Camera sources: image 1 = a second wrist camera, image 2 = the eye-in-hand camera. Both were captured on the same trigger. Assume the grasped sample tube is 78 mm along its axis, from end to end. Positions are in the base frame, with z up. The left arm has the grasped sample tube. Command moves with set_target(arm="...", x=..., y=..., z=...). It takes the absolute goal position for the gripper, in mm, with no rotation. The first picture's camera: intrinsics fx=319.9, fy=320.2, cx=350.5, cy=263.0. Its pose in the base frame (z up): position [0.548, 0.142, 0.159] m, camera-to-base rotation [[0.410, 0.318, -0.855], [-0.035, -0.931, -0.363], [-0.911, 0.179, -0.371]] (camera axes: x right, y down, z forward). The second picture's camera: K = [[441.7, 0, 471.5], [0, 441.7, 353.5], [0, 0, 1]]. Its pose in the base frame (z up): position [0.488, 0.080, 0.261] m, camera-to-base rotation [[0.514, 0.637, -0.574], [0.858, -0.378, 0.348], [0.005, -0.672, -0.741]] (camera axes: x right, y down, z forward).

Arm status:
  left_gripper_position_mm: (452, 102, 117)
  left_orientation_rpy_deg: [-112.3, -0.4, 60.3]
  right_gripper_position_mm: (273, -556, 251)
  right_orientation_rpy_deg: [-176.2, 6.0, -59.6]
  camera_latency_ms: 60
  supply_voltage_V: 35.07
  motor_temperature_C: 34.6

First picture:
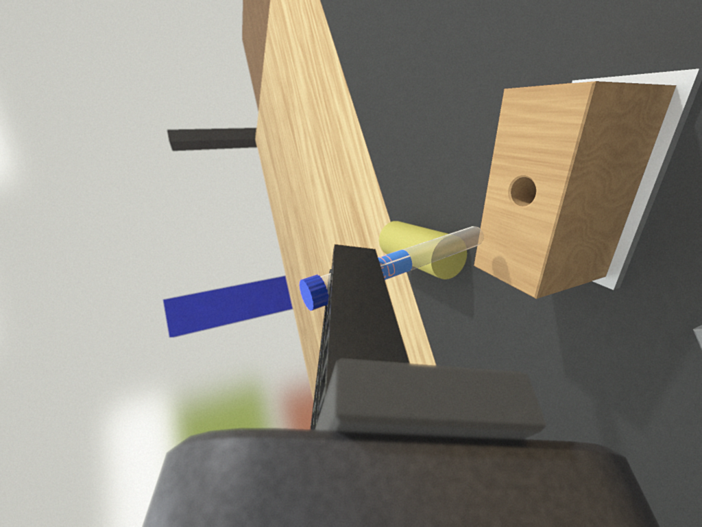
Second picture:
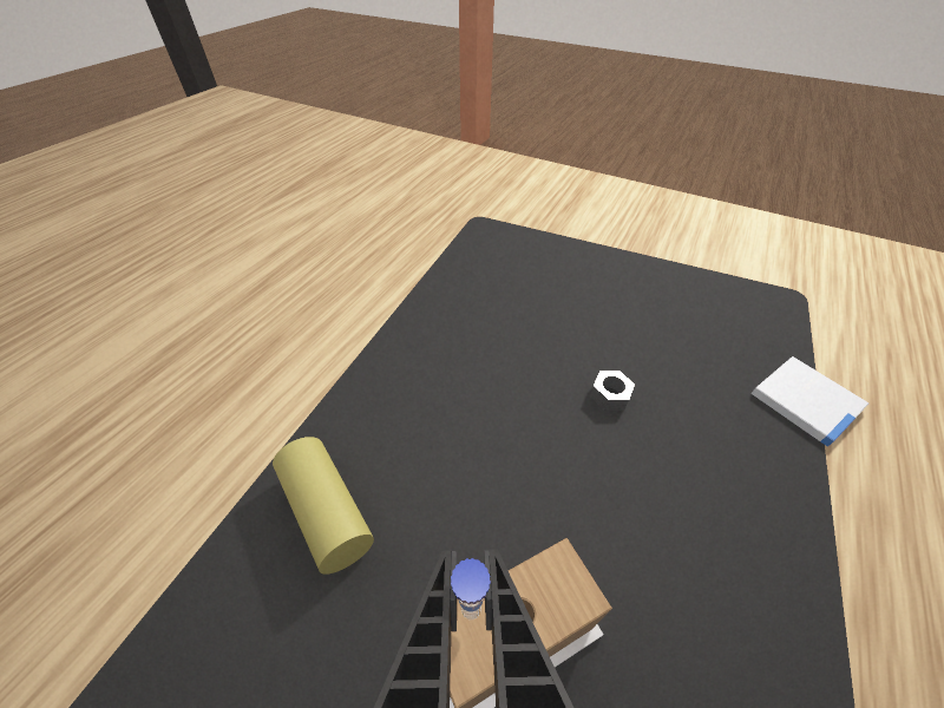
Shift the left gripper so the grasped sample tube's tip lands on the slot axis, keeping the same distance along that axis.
set_target(arm="left", x=463, y=120, z=117)
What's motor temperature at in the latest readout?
34.6 C
